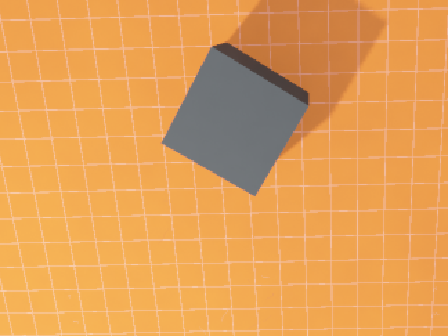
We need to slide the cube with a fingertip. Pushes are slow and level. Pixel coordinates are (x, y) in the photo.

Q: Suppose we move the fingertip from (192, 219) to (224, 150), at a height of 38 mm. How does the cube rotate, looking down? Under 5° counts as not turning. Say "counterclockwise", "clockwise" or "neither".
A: neither
